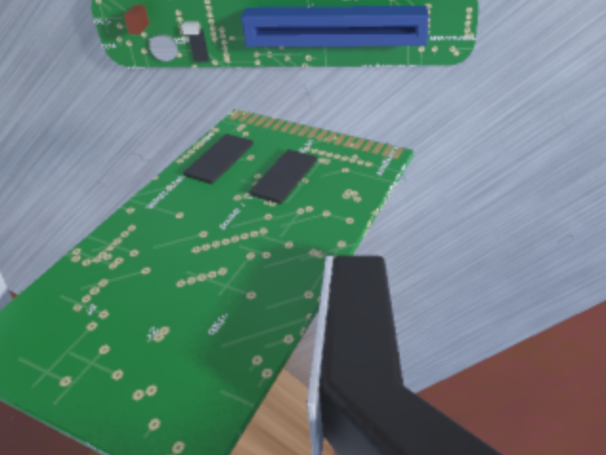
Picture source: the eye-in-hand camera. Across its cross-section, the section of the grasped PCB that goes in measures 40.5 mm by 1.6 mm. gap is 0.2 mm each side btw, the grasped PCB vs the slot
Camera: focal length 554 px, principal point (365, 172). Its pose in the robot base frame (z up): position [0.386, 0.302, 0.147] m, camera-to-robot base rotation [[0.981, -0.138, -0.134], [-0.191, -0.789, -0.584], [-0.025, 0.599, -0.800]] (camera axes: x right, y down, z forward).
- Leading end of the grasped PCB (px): (319, 130)
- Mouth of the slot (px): (335, 32)
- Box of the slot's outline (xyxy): [254, 27, 415, 36]
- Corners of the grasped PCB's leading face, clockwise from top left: (235, 108), (413, 149), (413, 155), (236, 114)
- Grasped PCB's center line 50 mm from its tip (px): (151, 319)
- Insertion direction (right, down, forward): [0.03, -0.60, 0.80]
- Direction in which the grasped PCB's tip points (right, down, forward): [0.40, -0.57, 0.71]
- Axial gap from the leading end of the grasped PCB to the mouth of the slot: 39.2 mm
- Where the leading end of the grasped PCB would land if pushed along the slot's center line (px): (333, 49)
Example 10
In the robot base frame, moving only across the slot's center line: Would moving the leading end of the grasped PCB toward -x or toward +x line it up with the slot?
+x
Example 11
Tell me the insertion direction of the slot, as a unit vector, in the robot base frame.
[0.00, 0.00, -1.00]
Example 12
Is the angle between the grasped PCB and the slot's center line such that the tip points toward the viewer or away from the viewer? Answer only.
Toward
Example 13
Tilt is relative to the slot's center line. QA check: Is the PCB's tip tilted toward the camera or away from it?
The tip is tilted 6° toward the camera.
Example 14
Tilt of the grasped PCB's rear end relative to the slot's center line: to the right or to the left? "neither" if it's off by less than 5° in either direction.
Left
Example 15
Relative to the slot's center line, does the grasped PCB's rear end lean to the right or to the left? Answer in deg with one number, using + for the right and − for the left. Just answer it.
-22
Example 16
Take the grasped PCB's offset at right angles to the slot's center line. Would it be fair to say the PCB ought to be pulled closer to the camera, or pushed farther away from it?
pulled
